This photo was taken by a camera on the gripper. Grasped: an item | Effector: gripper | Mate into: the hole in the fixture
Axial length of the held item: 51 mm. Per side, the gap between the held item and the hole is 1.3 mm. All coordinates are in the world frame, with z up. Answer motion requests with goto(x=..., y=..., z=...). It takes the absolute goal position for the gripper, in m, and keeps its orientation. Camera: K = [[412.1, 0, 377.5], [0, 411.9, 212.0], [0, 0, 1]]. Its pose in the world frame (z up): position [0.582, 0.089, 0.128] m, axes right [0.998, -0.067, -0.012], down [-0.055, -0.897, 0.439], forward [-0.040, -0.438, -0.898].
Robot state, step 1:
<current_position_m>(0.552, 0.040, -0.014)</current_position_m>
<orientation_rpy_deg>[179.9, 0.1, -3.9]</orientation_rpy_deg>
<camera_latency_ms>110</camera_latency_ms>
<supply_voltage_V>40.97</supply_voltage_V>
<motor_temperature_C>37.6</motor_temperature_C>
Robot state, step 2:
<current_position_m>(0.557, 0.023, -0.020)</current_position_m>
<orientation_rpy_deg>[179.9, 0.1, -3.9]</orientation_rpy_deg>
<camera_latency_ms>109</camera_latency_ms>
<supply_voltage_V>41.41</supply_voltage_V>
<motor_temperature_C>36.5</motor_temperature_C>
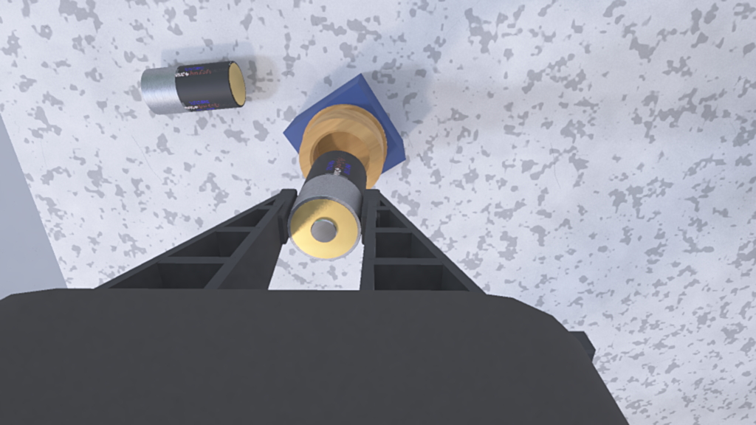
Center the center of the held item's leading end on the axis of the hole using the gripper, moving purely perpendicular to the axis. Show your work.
Now at (0.557, 0.023, -0.020)
Move by (-0.001, 0.001, 0.000)
x: 0.557 - 0.001 = 0.556
y: 0.023 + 0.001 = 0.024
z: -0.020 + 0.000 = -0.020
Final answer: goto(x=0.556, y=0.024, z=-0.020)
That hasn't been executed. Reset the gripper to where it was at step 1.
goto(x=0.552, y=0.040, z=-0.014)
